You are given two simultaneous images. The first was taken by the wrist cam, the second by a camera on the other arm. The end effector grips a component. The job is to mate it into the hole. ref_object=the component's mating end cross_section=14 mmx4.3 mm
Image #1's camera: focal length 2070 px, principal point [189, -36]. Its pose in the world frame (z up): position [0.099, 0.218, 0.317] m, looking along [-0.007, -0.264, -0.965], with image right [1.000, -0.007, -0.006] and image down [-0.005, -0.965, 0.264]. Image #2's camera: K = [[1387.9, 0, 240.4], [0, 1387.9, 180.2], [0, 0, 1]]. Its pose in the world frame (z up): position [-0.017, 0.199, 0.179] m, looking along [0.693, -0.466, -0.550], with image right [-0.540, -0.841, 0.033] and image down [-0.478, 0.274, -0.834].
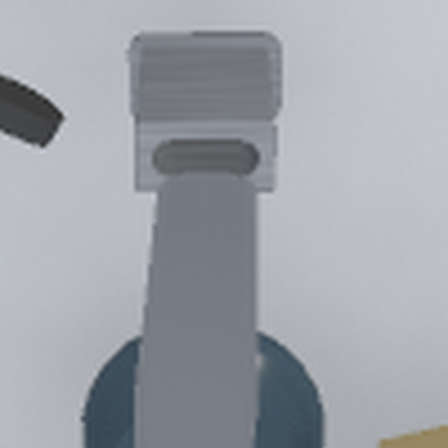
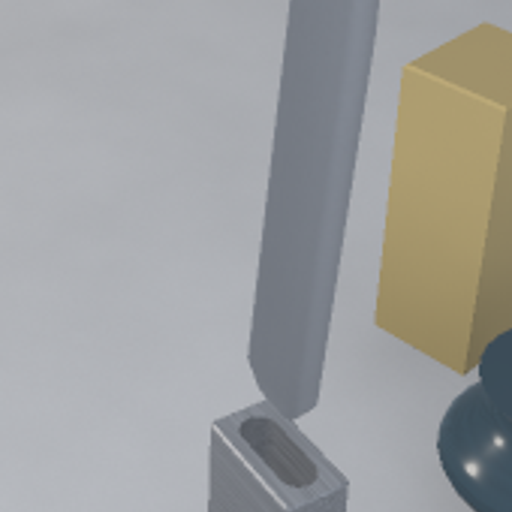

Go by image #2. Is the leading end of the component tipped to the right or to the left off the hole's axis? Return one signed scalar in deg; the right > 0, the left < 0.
-3
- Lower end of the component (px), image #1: [208, 181]
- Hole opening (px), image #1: [205, 158]
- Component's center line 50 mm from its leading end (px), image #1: [198, 358]
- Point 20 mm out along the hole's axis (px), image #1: [205, 211]
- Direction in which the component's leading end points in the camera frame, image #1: [0.03, -0.31, 0.95]
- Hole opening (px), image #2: [278, 450]
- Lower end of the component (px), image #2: [279, 400]
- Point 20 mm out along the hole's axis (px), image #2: [285, 342]
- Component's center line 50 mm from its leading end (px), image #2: [322, 87]
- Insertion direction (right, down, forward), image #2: [-0.03, 0.83, 0.55]
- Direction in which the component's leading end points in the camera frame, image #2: [-0.09, 0.83, 0.54]
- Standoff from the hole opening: 9.4 mm
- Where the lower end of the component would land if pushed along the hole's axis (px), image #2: [275, 449]
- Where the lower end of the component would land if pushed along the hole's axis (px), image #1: [207, 157]
